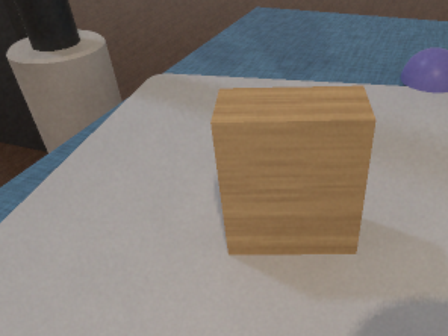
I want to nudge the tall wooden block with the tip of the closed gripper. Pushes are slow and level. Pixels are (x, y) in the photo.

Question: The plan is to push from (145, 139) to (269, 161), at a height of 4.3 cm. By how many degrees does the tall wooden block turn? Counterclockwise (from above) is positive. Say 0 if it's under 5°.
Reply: 0
